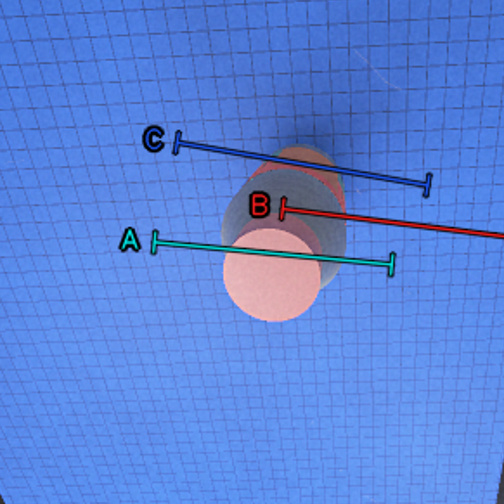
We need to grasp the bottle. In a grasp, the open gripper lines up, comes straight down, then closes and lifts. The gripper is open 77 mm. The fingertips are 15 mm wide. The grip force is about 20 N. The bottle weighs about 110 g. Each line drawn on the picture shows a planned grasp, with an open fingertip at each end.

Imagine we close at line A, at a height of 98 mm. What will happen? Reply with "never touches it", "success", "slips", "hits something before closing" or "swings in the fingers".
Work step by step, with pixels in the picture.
Open fingertips: [154, 242] and [391, 264]
Way in: clear.
The fingers overlap it by 22 mm from their tips.
Width at the pads: 28 mm
Once gripped, the pads press on it about 15° from head-on.
Weight: about 110 g
Center of mass: [291, 218], 0 mm horizontally from the middle of where it's gripped
The pads can hold that.
Answer: success
